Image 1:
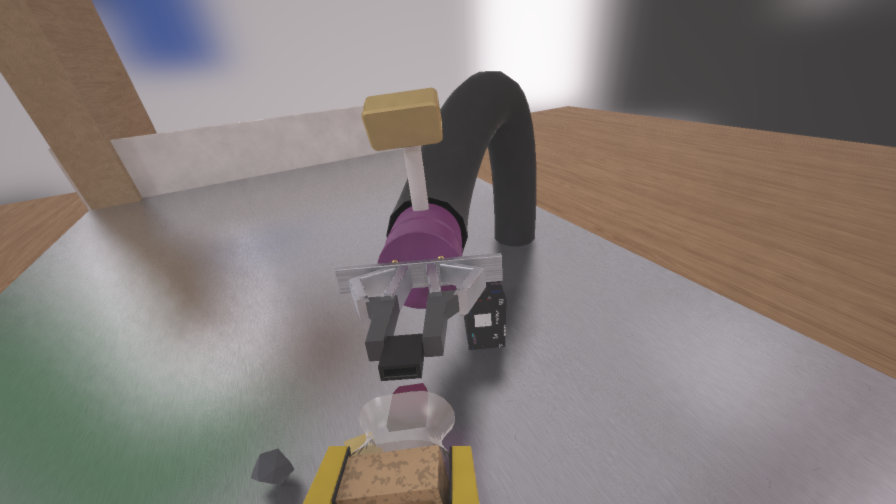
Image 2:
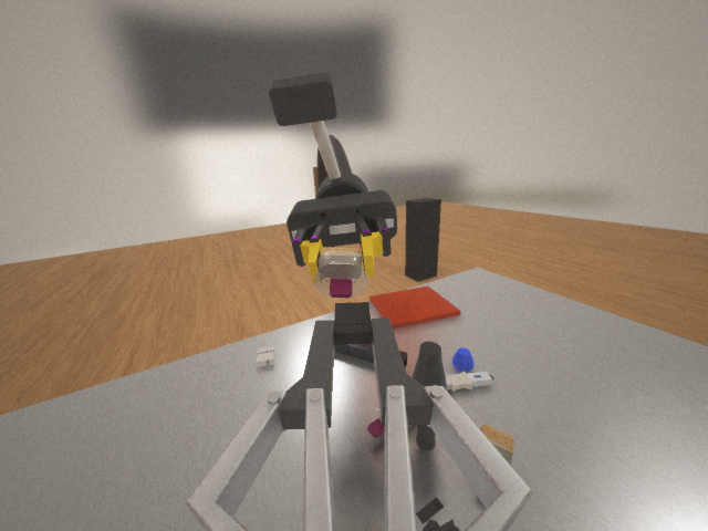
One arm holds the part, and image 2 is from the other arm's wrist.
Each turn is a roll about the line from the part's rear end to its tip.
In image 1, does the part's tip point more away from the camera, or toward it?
away
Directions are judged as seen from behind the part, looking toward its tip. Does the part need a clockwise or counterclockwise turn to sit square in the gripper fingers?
clockwise
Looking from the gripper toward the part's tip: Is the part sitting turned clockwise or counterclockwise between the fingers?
counterclockwise
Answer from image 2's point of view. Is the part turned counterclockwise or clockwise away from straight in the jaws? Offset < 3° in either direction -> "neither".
clockwise
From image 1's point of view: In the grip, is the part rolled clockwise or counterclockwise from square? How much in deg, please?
counterclockwise, 10°
